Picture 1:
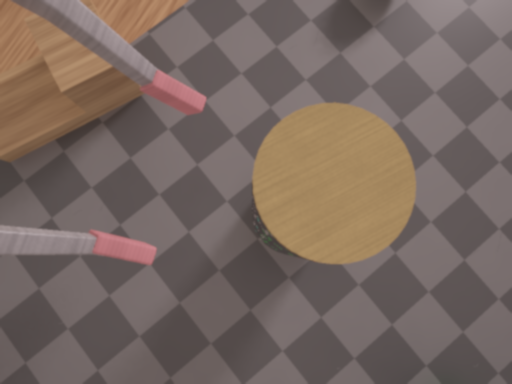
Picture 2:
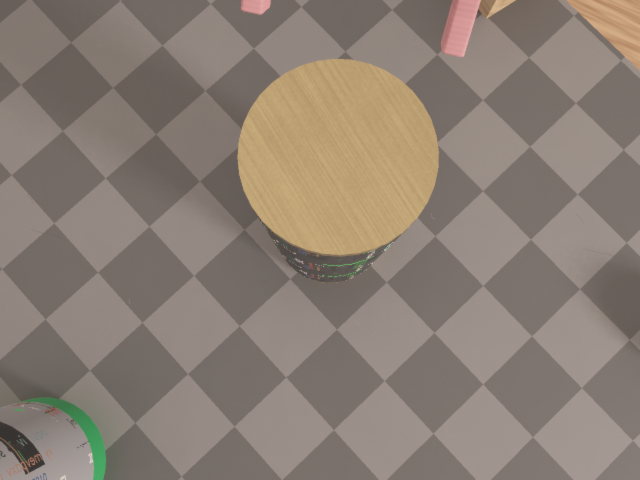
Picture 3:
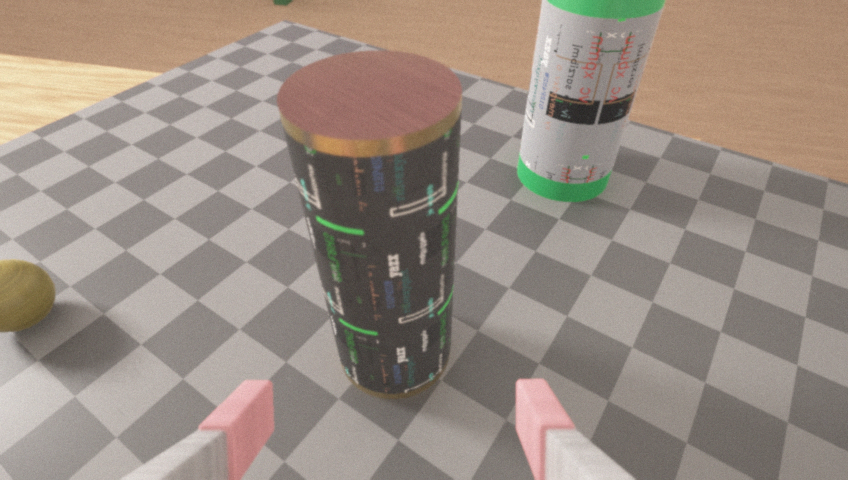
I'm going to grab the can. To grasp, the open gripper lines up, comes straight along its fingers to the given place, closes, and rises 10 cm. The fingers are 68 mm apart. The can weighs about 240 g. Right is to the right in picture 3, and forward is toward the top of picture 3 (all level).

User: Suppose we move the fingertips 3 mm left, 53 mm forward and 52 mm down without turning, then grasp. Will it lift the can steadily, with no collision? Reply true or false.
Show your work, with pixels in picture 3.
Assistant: Open fingertips: (320, 347) and (477, 347)
Their height above the table: 20 mm
Way in: clear.
The fingers overlap it by 23 mm from their tips.
Width at the pads: 48 mm
Once gripped, the pads press on it about 20° from head-on.
Weight: about 240 g
Center of mass: (385, 250)
The pads can hold that.
Answer: true

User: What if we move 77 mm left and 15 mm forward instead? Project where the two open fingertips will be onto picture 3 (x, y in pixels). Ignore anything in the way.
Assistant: (30, 361) and (253, 360)

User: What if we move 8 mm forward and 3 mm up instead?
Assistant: (277, 376) and (513, 375)

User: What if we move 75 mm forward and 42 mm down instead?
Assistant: (331, 292) and (482, 291)

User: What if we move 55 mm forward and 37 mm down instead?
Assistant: (323, 323) and (487, 322)

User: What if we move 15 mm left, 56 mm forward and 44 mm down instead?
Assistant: (290, 330) and (449, 329)

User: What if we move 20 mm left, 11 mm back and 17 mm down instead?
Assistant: (208, 468) and (443, 468)

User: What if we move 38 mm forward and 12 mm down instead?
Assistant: (305, 320) and (497, 319)
